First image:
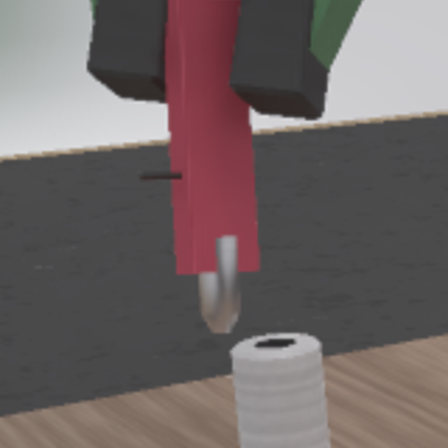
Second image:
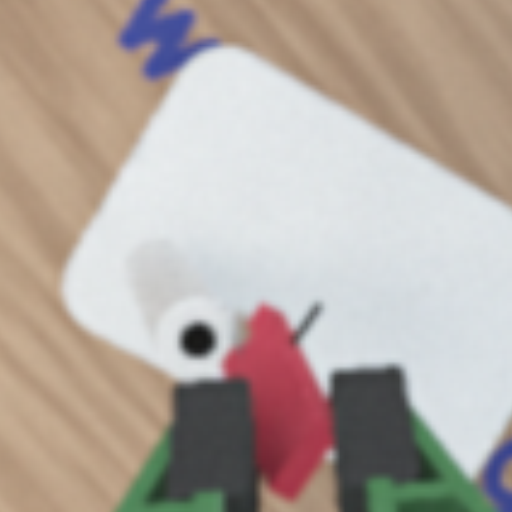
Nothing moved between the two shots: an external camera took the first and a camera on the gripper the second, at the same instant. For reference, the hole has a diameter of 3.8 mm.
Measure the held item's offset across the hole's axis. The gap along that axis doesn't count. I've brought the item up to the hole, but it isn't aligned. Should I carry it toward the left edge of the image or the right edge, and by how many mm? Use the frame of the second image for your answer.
The left edge, 4.0 mm

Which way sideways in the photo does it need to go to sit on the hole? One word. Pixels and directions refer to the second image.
left
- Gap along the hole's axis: 1.7 mm
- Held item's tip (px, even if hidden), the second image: (241, 316)
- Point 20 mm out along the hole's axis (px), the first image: (254, 118)
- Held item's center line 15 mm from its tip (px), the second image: (271, 384)
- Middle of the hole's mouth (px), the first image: (275, 343)

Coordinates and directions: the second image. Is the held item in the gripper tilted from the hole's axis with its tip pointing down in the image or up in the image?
Up

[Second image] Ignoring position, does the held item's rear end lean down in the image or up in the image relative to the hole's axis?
Down
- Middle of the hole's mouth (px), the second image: (198, 340)
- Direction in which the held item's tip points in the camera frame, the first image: [0.06, 1.00, -0.03]
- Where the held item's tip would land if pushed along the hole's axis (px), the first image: (223, 351)
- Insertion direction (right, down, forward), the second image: [-0.20, -0.15, 0.97]

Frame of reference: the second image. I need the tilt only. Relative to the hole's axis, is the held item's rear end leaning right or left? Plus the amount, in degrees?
Right, 2 degrees

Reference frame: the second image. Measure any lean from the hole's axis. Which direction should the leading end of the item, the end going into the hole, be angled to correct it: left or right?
right
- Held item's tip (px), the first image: (222, 332)
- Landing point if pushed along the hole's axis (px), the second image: (239, 313)

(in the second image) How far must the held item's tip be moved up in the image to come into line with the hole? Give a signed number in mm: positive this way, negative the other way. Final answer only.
-2.4
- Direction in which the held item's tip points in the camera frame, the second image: [-0.24, -0.37, 0.90]
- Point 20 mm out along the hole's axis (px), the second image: (224, 384)

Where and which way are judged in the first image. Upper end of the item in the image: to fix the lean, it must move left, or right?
left

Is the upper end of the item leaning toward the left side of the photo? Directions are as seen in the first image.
No

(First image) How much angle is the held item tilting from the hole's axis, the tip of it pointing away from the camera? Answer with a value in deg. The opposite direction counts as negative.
-13

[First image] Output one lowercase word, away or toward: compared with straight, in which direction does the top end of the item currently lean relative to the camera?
away
